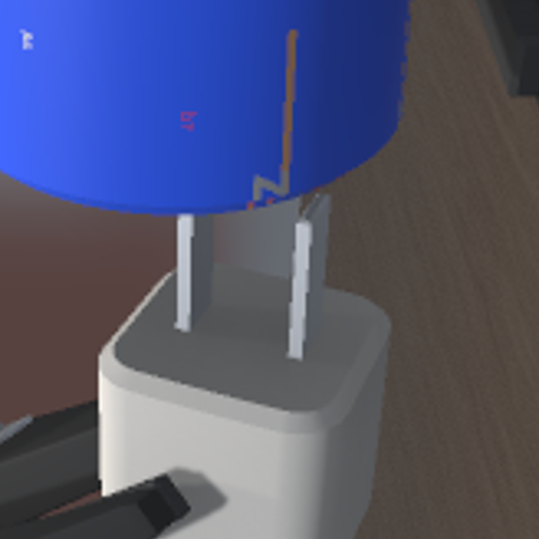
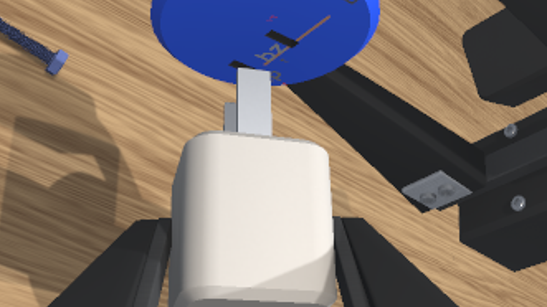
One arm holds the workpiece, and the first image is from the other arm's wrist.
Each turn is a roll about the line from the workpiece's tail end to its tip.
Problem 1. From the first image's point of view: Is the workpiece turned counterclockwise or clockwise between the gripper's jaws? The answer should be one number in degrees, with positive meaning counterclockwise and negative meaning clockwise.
+13
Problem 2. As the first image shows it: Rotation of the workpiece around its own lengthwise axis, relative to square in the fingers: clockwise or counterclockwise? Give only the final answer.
Counterclockwise
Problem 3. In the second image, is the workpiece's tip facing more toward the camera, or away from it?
Away
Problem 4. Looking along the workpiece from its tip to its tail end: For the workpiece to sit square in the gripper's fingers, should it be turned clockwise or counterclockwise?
Clockwise
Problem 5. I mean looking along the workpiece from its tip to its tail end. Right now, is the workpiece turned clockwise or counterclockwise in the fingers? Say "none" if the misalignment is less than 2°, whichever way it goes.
Counterclockwise
